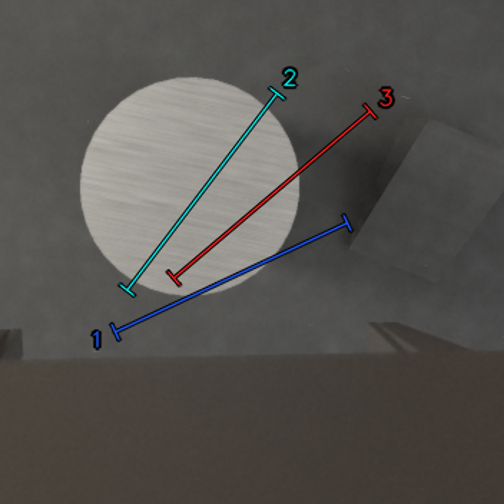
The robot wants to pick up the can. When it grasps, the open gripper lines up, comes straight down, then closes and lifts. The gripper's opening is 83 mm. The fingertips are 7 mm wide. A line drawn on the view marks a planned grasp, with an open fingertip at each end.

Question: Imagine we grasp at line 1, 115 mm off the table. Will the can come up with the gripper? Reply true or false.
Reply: false
